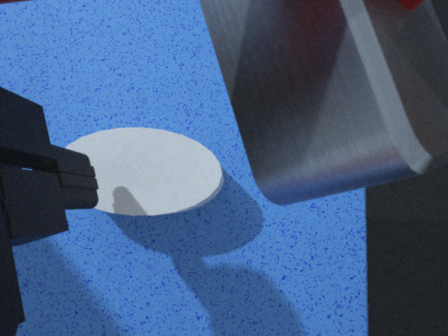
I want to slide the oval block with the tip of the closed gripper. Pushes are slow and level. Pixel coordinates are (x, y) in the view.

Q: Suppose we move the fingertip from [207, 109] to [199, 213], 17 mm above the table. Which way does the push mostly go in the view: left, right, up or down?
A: down

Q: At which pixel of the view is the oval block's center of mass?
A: [145, 173]

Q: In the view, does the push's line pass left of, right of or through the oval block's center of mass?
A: Right of it

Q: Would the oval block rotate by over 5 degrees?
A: Yes
